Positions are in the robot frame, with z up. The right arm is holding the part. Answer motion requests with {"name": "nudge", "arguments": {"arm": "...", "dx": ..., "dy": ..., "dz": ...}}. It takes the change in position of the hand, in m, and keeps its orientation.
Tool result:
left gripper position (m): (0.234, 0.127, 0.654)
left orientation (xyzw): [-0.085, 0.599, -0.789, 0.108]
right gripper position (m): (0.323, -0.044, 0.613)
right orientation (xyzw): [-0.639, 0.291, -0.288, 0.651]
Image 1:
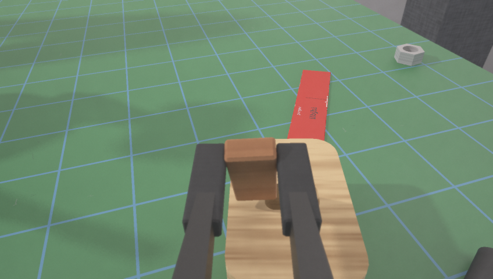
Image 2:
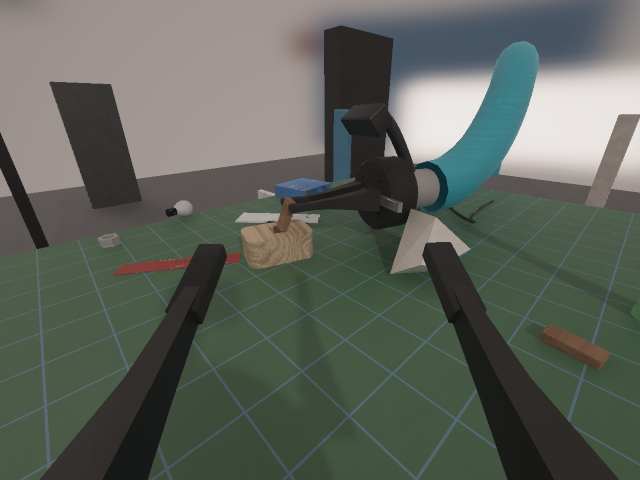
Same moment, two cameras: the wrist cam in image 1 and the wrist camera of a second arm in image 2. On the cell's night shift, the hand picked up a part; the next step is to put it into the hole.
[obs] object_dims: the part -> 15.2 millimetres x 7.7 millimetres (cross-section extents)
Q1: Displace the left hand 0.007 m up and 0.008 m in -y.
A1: {"name": "nudge", "arguments": {"arm": "left", "dx": 0.000, "dy": -0.008, "dz": 0.007}}
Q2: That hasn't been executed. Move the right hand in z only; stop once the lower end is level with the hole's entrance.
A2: {"name": "nudge", "arguments": {"arm": "right", "dx": 0.000, "dy": 0.000, "dz": -0.005}}
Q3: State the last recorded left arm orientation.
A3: [-0.085, 0.599, -0.789, 0.108]
